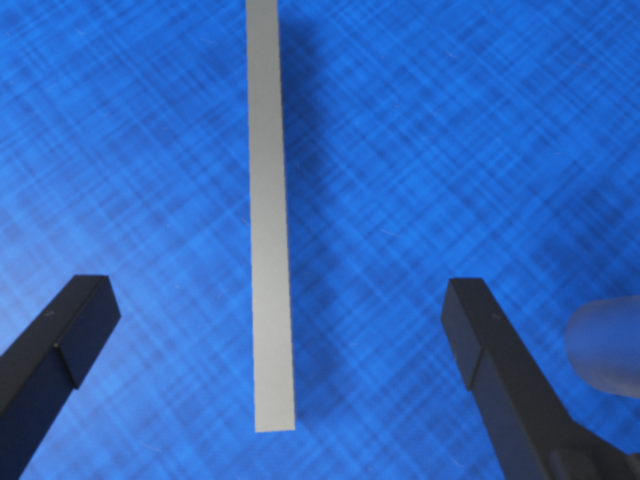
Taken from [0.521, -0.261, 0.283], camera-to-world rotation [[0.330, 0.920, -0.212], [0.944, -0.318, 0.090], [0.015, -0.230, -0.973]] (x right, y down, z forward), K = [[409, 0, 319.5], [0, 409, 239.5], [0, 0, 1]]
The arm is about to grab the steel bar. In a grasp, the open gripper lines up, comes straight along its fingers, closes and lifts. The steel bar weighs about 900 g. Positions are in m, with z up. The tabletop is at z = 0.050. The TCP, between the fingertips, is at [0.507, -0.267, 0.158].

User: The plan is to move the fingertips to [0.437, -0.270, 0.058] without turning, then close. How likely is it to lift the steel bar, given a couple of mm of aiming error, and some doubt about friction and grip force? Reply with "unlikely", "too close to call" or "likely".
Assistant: likely

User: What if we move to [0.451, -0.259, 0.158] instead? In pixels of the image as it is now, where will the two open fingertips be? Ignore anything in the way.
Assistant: [102, 127] and [400, 131]

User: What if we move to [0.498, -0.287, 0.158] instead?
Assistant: [43, 290] and [371, 293]
